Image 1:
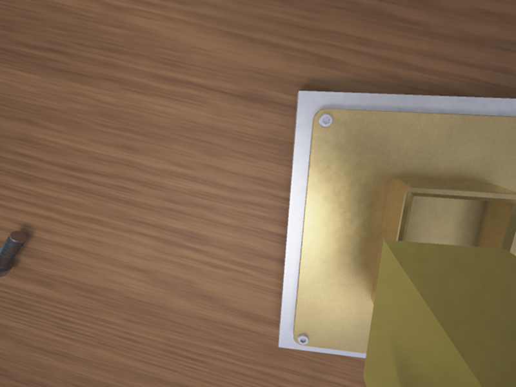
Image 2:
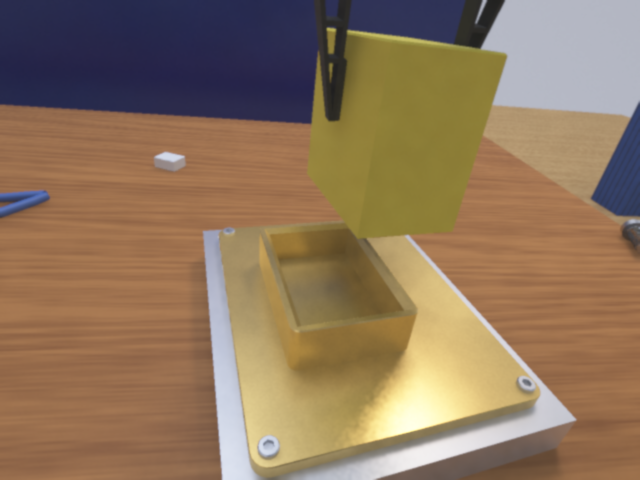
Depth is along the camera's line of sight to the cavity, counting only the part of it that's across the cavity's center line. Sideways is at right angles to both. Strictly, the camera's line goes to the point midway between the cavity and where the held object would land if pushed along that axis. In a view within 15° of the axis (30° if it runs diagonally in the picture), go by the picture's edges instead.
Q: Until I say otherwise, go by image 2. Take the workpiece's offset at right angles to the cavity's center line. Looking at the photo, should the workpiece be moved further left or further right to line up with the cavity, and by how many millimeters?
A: Further left, 13 mm
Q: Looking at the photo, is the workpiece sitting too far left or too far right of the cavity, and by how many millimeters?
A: Too far right, 13 mm
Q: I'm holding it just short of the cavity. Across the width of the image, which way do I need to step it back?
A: To the left.
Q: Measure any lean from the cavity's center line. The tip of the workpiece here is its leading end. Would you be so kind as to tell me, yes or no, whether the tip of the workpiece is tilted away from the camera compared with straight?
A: No
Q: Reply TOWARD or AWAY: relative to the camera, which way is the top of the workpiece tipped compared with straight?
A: AWAY
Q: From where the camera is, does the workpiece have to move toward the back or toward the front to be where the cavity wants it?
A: front
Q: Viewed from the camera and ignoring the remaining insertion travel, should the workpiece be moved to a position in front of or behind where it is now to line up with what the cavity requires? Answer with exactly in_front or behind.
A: in_front
